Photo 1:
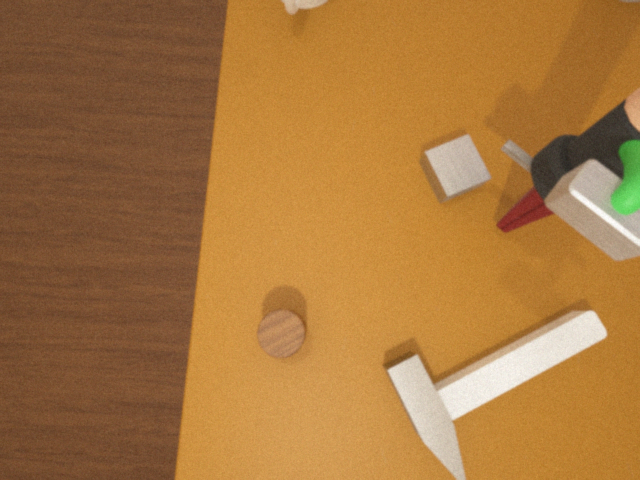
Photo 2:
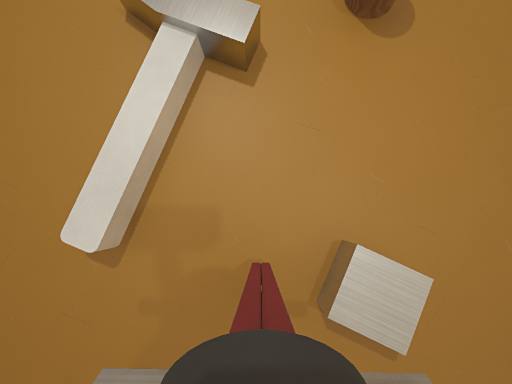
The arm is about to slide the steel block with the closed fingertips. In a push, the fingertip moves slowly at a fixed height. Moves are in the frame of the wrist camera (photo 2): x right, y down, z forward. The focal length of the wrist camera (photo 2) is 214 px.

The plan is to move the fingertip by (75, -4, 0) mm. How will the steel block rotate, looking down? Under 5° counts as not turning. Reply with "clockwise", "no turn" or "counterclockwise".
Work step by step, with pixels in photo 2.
The push goes from (260, 266) to (374, 260).
In photo 2, it goes mostly right.
The center of mass is at (370, 291).
The push's line passes above the center of mass.
Pushing right, above the center of mass, turns it clockwise.
Answer: clockwise
